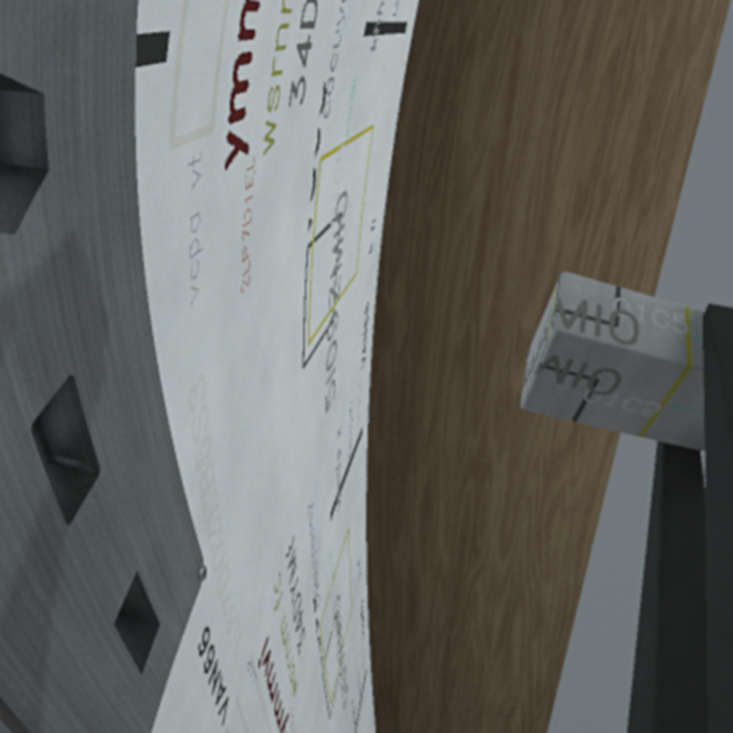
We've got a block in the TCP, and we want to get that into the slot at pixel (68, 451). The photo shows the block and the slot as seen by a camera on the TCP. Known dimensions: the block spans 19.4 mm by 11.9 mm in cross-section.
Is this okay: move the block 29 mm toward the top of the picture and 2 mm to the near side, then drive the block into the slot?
No. That move goes the wrong way. Tilt the block's back end 5 degrees toward the top of the picture and 4 degrees to the near side, pivoting on its leading end. Roll it 17 degrees clockwise, as seen from its back end. Move the block 29 mm toward the bottom of the picture and 2 mm to the near side. Then push it straight in.

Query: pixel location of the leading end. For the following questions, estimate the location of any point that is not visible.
(539, 341)

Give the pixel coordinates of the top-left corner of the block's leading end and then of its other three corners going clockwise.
(561, 272), (553, 330), (520, 406), (528, 350)

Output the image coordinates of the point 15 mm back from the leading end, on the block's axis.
(635, 366)

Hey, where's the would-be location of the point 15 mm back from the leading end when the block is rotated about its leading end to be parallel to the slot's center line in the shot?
(638, 356)

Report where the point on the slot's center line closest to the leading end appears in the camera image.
(515, 541)

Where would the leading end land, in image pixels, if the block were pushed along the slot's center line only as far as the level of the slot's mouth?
(106, 266)
